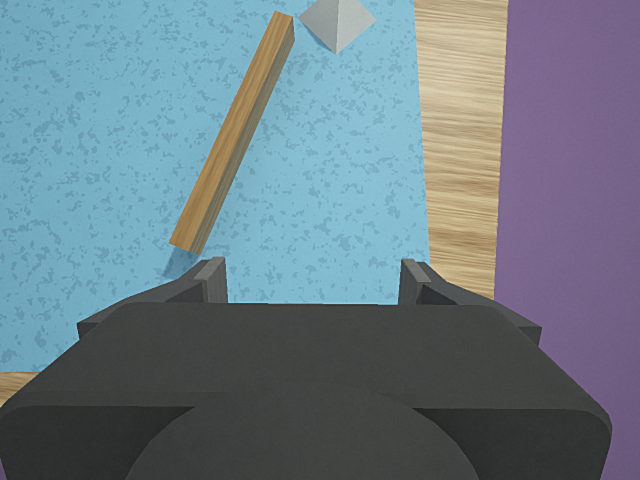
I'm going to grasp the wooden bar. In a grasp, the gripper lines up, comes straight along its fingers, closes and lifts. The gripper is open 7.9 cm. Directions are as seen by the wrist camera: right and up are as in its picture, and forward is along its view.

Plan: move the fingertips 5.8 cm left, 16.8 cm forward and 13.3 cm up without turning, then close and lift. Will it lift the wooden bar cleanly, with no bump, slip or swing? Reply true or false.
true

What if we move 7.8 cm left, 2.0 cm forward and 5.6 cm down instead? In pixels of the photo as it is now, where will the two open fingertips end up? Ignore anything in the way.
[86, 386] and [239, 387]

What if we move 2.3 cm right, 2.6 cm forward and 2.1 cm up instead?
[282, 238] and [430, 239]

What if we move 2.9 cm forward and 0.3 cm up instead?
[241, 271] and [386, 272]

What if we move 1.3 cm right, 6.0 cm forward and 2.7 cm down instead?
[273, 314] and [397, 316]

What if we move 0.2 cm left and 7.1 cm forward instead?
[252, 270] and [371, 271]

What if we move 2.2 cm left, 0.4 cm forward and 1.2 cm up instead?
[181, 257] and [349, 258]

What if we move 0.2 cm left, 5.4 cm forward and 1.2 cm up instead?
[247, 253] and [376, 254]
